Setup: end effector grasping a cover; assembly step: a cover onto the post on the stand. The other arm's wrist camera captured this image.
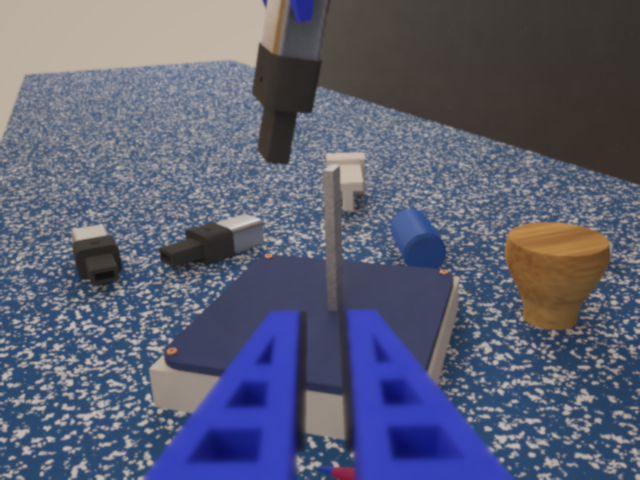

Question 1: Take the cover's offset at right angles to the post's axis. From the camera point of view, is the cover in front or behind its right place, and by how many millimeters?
In front, 12.3 mm

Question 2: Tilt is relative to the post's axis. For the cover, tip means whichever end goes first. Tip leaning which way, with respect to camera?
Away from the camera.

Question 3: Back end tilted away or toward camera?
toward

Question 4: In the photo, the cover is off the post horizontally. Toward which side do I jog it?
The right side

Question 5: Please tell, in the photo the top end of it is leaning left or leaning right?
right

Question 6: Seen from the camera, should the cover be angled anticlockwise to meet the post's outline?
No

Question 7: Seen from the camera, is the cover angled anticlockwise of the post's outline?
Yes
